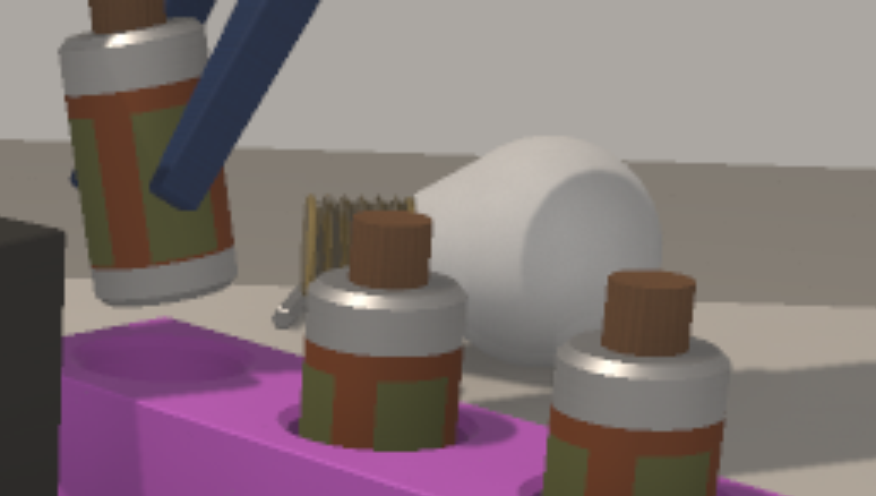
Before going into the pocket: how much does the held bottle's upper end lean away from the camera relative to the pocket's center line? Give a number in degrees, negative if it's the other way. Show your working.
If it were straight, the held bottle would be seen about 77° from end-on
It's seen about 81° from end-on
Its upper end leans 81 - 77 = 4° away from the camera, so its leading end points toward the camera
Answer: 4
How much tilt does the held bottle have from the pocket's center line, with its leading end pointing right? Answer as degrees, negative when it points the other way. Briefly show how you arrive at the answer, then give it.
Leading end at [167, 293]
50 mm back along its center line: [133, 51]
If it were straight, that would be at [178, 50]
The difference has a component of 45.0 px left
At about 4.9 px/mm, that's 45.0 / 4.9 = 9.2 mm
Its upper end leans asin(9.2 / 50) = 11° that way, so its leading end points right
Answer: 11
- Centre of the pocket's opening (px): [163, 357]
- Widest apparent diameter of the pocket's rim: 167 px
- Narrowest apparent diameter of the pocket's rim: 42 px
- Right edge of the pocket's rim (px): [247, 360]
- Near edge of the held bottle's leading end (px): [166, 303]
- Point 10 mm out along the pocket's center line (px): [165, 310]
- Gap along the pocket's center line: 11.8 mm
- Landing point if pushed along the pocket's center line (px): [165, 348]
